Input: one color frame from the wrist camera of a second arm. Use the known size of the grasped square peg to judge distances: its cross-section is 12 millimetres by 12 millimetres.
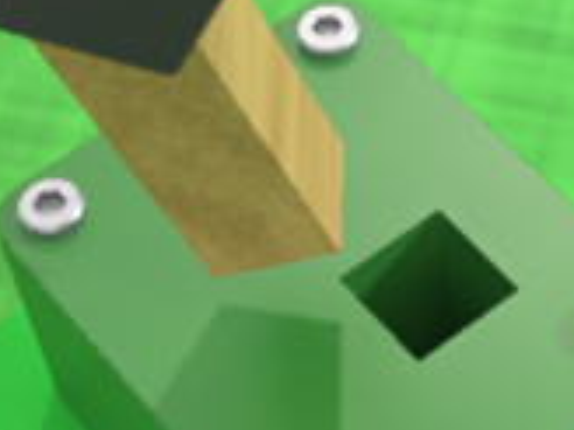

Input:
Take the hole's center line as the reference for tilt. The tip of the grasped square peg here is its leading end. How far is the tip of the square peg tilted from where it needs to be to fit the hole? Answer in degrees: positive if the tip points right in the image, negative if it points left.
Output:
+16°
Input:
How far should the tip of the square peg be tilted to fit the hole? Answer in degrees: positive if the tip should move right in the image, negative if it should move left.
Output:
-16°
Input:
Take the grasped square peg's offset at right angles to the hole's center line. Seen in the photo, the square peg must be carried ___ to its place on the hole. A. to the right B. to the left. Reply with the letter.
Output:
A
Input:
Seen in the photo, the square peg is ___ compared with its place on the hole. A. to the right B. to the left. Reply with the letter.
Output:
B
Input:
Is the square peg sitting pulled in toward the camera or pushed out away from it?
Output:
Pushed out away from the camera, 2.4 mm.
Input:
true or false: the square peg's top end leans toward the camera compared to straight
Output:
false
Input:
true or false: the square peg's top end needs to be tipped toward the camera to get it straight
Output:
true
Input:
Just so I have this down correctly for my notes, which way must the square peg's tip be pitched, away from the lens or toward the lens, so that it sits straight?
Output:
Away
